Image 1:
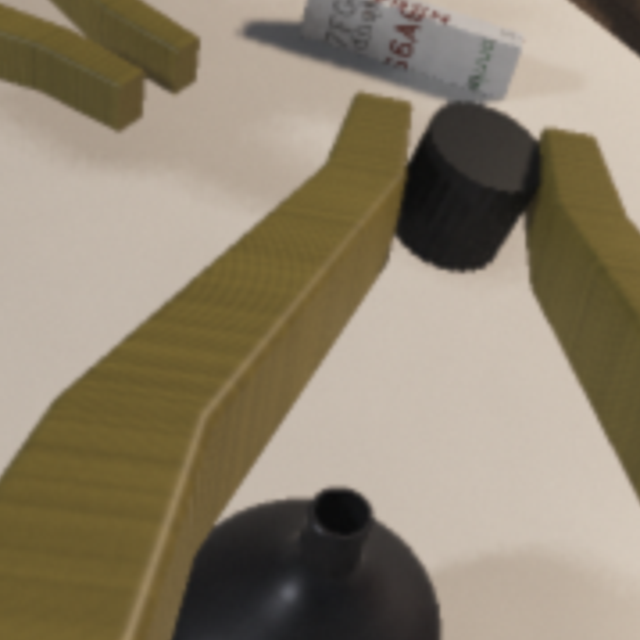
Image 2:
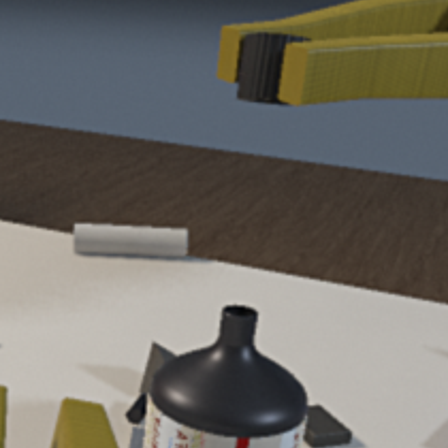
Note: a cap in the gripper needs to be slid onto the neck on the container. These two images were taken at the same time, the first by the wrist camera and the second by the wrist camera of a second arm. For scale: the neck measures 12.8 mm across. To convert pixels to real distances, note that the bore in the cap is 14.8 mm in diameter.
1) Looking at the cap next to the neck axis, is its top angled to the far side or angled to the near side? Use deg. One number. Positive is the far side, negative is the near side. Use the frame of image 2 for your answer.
11

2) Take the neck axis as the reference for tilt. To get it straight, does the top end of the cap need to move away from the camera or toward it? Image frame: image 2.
Toward

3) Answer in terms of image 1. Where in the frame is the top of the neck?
[341, 512]

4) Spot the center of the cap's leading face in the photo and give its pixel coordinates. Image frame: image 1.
[443, 225]

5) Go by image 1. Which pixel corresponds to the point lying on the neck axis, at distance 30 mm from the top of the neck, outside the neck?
[379, 398]

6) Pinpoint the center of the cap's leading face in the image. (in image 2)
[268, 102]

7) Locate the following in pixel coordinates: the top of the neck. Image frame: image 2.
[240, 310]

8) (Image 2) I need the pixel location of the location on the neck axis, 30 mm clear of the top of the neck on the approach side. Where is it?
[252, 226]

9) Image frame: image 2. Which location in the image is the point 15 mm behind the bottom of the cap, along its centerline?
[276, 50]

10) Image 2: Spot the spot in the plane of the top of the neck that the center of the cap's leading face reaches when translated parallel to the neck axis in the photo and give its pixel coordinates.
[238, 309]

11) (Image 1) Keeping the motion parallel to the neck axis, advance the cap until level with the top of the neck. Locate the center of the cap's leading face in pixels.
[347, 513]

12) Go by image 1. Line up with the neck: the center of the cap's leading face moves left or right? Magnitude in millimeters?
left, 1 mm

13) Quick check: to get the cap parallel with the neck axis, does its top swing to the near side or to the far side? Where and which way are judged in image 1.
far side

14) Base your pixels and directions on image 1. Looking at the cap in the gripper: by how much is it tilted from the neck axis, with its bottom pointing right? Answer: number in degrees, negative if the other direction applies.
-9

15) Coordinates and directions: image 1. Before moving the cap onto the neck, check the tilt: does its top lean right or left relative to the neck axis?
right
